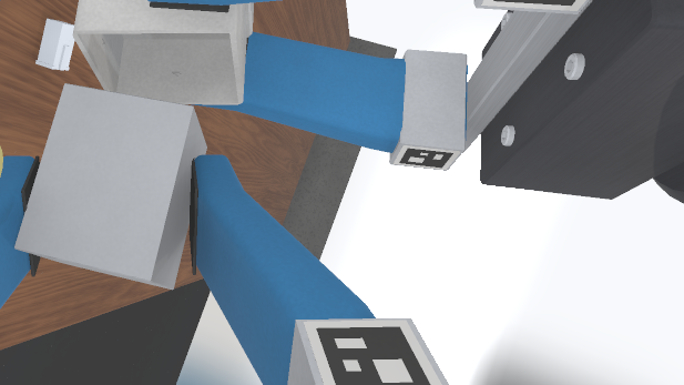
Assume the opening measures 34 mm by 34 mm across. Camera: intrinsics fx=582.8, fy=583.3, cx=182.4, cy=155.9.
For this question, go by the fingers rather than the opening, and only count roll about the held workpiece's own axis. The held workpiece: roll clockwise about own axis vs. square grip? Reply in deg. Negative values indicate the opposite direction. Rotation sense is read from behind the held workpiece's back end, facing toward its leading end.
-10
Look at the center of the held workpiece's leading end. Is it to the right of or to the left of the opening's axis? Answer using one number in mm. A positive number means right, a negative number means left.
-4.4
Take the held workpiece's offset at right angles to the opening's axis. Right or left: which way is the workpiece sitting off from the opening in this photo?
left
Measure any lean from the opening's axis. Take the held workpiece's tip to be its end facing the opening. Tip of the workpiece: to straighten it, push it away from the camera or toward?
Away
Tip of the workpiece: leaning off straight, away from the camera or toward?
Toward
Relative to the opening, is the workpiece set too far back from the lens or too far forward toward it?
Too far back from the lens, 6.7 mm.
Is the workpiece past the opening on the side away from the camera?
Yes
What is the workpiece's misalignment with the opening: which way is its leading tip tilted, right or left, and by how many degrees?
Right, 8 degrees
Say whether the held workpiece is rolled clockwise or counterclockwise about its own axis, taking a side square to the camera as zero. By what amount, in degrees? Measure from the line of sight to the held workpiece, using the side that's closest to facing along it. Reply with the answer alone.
Counterclockwise, 17°
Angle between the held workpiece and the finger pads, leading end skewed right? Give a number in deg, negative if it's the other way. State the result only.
14
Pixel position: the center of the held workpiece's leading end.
(141, 117)
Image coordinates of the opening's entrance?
(165, 71)
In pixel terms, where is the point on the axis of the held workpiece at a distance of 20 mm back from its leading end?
(121, 194)
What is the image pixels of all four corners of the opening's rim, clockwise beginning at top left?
(76, 33), (229, 33), (238, 103), (115, 101)
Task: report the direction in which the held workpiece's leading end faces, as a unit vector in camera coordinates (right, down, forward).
[0.23, -0.94, 0.24]
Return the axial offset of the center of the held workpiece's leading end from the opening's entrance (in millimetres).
9.9 mm
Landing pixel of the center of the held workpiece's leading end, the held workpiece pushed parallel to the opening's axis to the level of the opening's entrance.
(146, 81)
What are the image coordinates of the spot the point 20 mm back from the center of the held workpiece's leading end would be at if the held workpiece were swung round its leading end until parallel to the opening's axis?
(132, 194)
